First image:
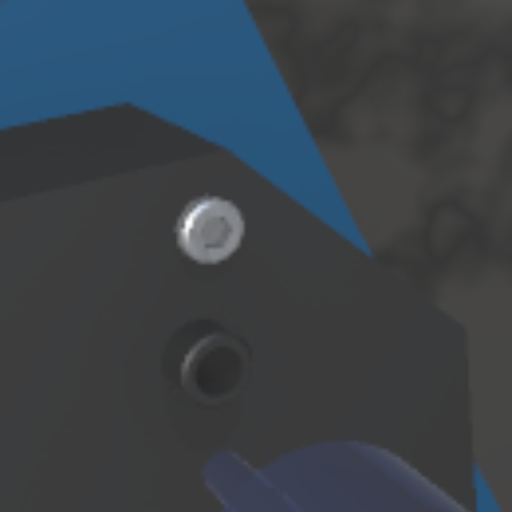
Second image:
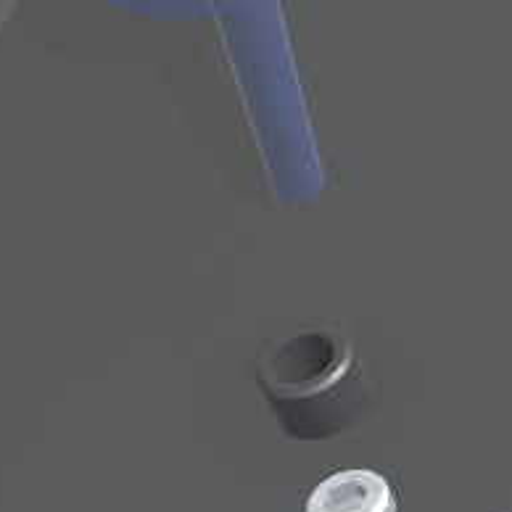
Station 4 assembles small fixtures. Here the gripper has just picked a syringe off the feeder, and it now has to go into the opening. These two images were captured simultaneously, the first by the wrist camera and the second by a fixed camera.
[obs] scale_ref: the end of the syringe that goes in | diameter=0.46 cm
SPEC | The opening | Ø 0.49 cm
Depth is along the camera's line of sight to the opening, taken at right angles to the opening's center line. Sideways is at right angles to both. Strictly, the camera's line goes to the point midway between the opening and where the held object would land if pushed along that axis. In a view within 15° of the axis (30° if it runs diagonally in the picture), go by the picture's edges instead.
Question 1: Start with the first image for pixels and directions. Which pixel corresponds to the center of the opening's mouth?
(219, 371)
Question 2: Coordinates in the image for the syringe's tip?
(222, 470)
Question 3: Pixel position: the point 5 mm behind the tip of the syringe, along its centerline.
(242, 489)
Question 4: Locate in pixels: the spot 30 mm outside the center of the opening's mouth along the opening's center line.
(382, 482)
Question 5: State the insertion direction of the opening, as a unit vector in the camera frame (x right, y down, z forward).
[-0.61, -0.15, 0.78]
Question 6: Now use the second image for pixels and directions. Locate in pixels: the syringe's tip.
(298, 185)
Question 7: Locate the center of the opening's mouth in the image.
(302, 358)
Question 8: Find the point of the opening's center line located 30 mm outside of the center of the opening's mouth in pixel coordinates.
(147, 38)
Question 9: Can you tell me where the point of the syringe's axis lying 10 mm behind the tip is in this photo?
(266, 75)
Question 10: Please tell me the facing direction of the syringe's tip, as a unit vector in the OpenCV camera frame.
[0.13, 0.61, 0.78]
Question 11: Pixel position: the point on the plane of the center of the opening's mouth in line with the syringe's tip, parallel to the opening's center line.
(347, 292)
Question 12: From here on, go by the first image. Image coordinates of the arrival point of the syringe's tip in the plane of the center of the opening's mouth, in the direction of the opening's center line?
(171, 431)
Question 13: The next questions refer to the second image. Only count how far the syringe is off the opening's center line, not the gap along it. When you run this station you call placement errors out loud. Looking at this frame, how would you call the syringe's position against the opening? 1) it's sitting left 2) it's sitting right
2
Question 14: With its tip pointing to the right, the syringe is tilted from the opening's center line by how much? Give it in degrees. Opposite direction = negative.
-7
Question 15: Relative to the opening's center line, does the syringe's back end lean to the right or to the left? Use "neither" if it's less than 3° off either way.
Right
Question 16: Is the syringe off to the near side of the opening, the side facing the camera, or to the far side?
far
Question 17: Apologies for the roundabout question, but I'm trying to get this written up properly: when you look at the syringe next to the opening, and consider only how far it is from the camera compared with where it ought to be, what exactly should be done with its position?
Move it closer to the camera
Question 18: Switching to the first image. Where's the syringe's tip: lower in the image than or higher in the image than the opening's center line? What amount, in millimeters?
Lower, 7 mm
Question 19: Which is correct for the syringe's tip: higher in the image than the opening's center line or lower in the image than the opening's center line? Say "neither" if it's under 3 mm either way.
Lower
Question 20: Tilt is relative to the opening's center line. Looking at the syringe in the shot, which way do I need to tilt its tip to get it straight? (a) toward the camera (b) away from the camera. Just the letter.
a
